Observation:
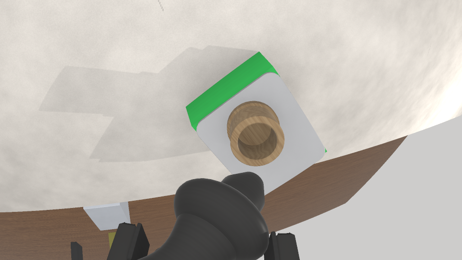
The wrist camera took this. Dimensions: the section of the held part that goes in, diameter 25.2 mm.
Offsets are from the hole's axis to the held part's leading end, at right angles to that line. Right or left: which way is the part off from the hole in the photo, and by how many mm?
Left, 8.5 mm
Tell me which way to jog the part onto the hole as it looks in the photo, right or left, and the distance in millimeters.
Right, 8.5 millimeters
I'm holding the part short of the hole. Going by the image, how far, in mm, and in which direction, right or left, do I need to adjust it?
8.5 mm, right
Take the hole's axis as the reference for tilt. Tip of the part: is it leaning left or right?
Right.
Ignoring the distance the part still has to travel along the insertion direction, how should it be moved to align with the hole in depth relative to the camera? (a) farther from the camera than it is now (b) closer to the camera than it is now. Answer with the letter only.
b
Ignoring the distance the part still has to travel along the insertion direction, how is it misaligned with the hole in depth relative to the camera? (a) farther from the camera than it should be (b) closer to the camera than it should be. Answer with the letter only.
a
